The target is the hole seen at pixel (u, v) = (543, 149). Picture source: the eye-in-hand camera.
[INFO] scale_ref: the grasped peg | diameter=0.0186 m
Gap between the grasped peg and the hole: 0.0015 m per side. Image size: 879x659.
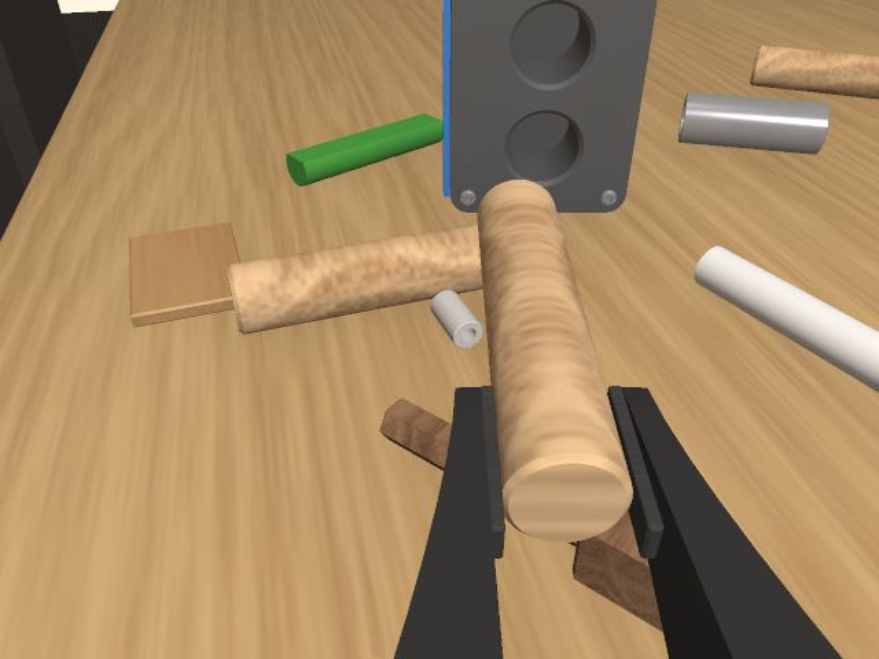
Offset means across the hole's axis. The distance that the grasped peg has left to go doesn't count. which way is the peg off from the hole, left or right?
left

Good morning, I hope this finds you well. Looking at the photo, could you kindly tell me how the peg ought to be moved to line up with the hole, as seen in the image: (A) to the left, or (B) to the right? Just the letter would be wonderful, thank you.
B

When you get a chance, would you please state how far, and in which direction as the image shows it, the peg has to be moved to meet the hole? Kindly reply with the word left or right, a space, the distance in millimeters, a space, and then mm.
right 10.8 mm

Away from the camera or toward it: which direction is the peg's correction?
Away from the camera.

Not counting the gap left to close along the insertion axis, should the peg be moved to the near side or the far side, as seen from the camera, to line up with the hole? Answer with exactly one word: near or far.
far

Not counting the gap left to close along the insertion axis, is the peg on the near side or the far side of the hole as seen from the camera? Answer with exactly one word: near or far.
near
